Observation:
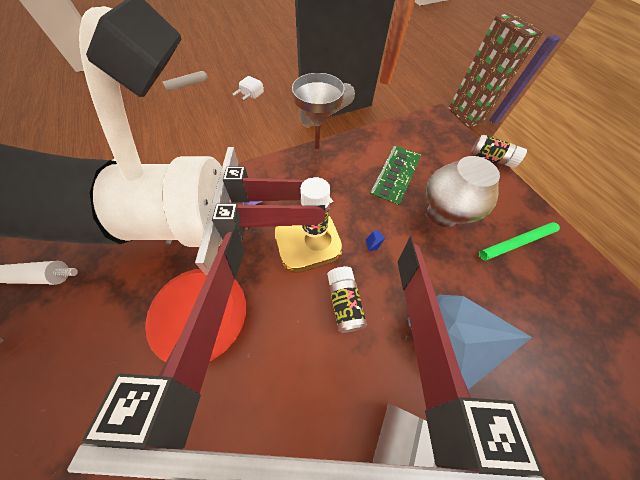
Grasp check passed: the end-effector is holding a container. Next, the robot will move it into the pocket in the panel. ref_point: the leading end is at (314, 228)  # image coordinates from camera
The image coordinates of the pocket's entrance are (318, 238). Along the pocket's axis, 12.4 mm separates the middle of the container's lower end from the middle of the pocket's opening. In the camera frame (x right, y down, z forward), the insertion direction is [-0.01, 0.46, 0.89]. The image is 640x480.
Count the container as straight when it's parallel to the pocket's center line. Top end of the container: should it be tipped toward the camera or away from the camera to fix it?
toward
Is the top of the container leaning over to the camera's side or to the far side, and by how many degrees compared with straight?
To the far side, 5 degrees.
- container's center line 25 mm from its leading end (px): (315, 211)
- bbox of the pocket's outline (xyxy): [304, 227, 331, 250]
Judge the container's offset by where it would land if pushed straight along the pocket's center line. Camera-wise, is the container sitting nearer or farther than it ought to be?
farther
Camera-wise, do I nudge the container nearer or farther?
nearer
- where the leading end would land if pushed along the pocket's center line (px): (314, 234)
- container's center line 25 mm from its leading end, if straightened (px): (315, 213)
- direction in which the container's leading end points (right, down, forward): [-0.01, 0.54, 0.84]
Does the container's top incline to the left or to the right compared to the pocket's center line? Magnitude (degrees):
0°
